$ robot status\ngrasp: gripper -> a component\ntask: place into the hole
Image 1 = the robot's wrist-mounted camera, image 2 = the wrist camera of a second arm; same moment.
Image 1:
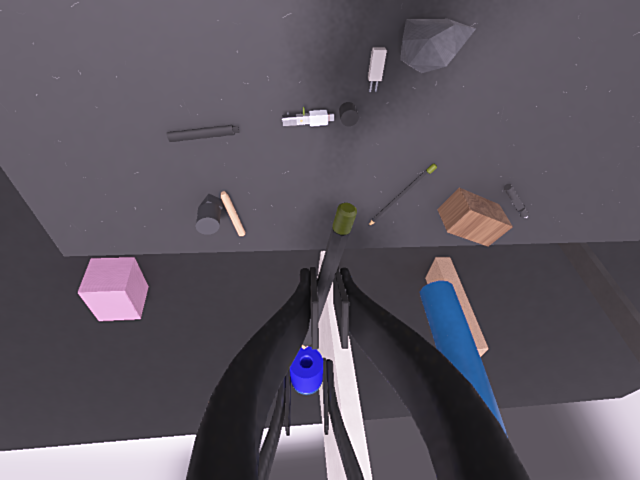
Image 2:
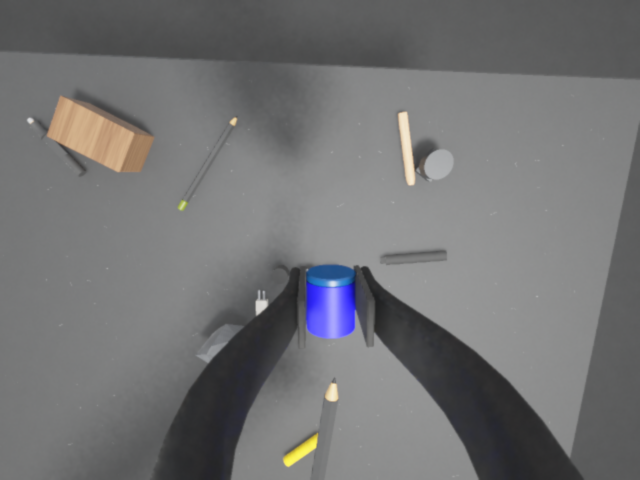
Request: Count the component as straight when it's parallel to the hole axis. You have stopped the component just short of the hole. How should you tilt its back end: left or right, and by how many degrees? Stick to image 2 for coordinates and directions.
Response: Right, 9°
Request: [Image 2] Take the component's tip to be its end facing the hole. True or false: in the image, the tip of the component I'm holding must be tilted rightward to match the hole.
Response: False
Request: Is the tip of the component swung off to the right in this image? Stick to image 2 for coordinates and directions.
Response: Yes.
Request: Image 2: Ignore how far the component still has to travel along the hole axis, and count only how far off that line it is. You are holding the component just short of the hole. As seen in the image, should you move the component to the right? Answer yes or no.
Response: No
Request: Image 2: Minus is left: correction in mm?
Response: -1.6 mm
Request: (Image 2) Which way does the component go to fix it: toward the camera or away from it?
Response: Away from the camera, 3.3 mm.
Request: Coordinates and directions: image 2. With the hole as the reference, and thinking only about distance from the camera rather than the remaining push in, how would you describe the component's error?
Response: Closer to the camera than the target
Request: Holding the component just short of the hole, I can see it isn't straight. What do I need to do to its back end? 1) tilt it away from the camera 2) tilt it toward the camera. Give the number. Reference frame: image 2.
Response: 1
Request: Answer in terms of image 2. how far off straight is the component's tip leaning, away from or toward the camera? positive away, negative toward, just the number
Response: +4°
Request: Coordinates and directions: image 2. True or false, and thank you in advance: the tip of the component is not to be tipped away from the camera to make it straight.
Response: True
